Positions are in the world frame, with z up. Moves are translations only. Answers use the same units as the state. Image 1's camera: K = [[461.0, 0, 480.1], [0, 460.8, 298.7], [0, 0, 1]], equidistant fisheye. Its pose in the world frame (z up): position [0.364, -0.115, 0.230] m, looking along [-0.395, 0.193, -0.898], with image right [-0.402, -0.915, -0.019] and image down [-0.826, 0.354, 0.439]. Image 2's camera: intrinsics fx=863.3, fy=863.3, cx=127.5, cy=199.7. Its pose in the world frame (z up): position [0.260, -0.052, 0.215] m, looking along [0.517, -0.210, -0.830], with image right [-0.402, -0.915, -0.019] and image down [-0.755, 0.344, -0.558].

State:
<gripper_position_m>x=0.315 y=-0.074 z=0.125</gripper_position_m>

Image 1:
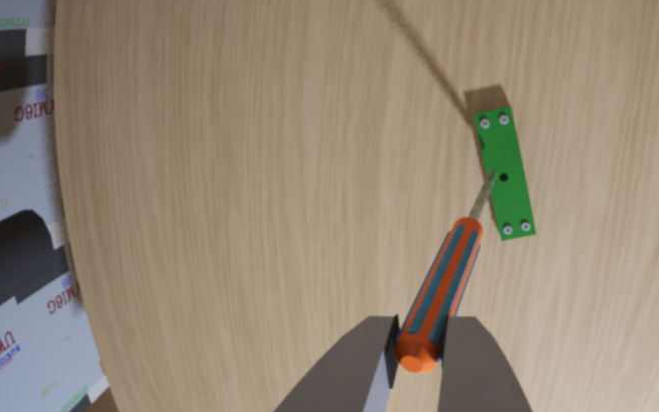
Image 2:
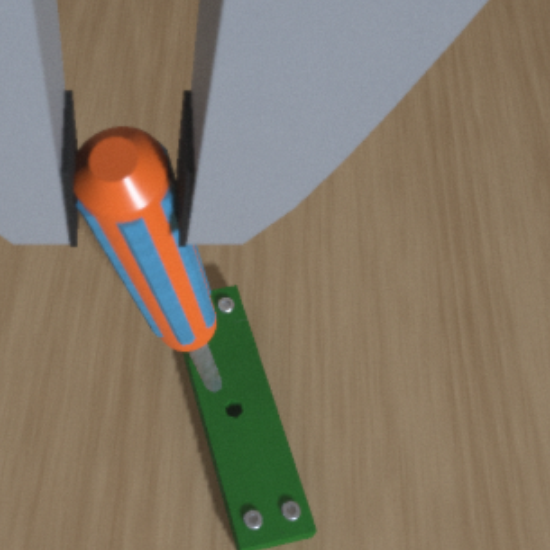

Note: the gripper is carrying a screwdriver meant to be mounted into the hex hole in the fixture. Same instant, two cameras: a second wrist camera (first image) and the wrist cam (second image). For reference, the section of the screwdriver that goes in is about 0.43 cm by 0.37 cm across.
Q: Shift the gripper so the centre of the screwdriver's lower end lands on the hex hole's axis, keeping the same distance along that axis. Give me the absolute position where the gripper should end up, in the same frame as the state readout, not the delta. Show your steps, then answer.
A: Now at x=0.315 y=-0.074 z=0.125
Move by x=-0.005 y=-0.003 z=0.000
x: 0.315 - 0.005 = 0.310
y: -0.074 - 0.003 = -0.077
z: 0.125 + 0.000 = 0.125
Final answer: x=0.310 y=-0.077 z=0.125
